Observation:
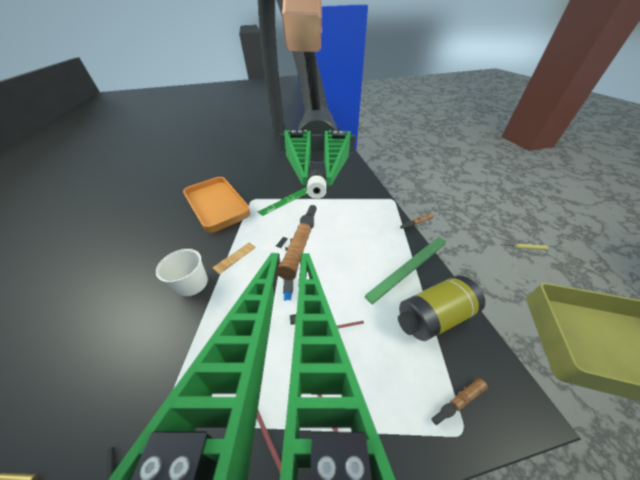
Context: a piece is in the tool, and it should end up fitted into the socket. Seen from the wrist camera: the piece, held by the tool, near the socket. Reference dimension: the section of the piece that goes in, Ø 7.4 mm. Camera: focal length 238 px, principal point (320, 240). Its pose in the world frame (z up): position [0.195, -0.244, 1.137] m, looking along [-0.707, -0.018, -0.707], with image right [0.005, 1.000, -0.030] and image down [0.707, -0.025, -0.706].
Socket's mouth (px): (316, 190)
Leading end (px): (313, 207)
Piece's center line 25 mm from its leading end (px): (305, 225)
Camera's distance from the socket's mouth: 22.9 cm
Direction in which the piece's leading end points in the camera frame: [0.20, -0.63, 0.75]
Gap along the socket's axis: 0.0301 m
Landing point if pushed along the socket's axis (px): (313, 190)

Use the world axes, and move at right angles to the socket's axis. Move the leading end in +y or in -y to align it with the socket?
+y

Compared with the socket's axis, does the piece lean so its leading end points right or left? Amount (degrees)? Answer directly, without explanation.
Right, 11 degrees

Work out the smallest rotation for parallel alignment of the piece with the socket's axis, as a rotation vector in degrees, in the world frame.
[-1, 0, 11]

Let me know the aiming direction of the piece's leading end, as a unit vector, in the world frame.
[-0.98, 0.20, -0.09]
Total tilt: 11 degrees
